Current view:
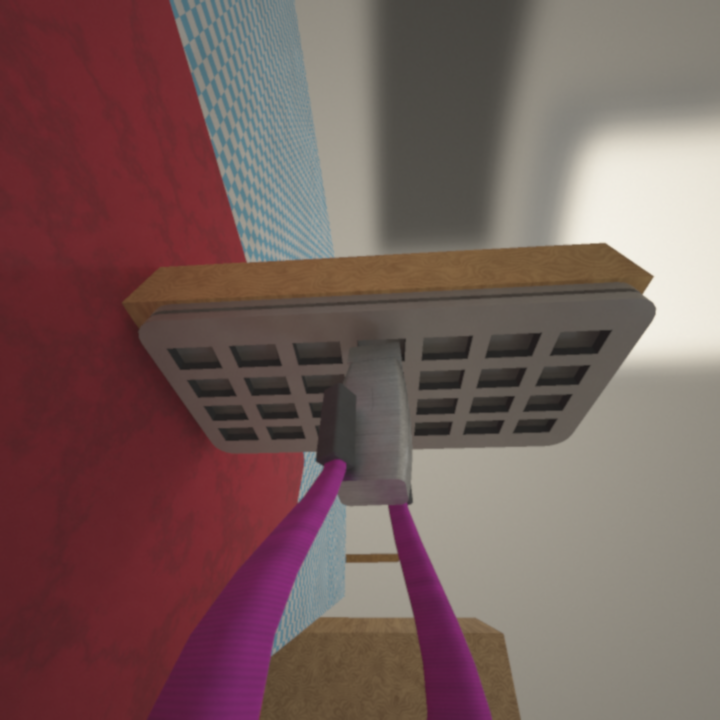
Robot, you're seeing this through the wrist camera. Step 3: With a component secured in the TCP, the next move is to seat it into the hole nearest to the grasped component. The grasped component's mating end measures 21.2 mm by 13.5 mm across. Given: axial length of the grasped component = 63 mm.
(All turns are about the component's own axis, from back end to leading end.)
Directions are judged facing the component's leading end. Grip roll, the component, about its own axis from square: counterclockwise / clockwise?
Counterclockwise

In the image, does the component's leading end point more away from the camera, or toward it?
Away

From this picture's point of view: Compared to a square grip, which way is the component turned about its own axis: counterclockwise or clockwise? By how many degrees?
Clockwise, 28°

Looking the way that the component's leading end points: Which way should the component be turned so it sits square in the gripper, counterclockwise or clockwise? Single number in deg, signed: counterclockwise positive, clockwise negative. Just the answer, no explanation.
+28

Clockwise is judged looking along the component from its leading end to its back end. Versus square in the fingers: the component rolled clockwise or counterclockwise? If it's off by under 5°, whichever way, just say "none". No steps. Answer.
Counterclockwise
